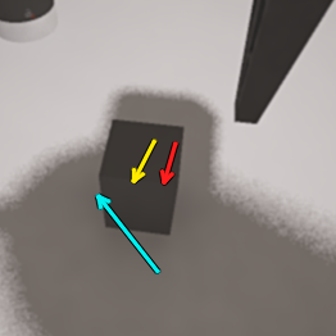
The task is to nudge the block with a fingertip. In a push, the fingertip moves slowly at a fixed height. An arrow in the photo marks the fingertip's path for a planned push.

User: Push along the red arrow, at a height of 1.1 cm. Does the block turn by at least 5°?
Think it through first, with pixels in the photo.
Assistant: The push goes from (175, 143) to (164, 182).
In the photo, it goes mostly down.
The center of mass is at (142, 179). Projected to the push's height, it's at (142, 191).
The push's line passes right of the center of mass.
Pushing down, right of the center of mass, turns it clockwise.
Answer: Yes
